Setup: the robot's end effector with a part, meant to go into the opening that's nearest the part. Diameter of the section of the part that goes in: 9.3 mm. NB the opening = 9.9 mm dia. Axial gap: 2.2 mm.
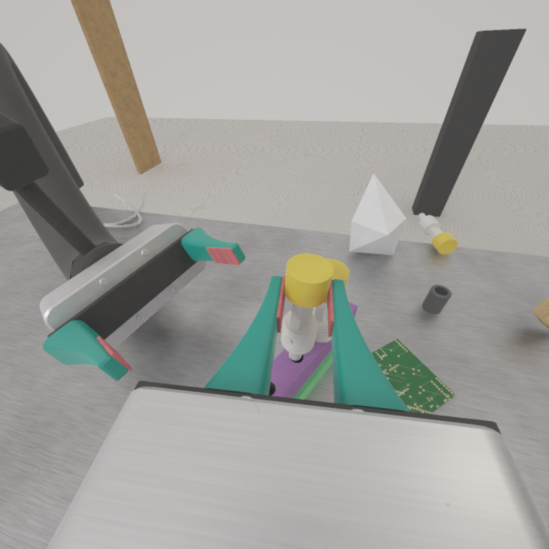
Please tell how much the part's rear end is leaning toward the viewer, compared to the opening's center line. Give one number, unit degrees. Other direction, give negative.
-1
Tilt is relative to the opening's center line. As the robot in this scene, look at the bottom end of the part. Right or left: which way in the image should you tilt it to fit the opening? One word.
right
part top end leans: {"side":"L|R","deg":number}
{"side":"R","deg":4}
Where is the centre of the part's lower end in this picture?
(295, 354)
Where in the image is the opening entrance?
(296, 356)
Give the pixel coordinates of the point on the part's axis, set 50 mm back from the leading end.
(302, 310)
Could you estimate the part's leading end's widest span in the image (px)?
12 px
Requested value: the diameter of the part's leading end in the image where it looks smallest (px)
11 px
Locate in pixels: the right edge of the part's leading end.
(301, 355)
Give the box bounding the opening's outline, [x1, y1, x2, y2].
[290, 350, 303, 363]
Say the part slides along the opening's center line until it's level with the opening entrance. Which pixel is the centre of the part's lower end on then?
(294, 356)
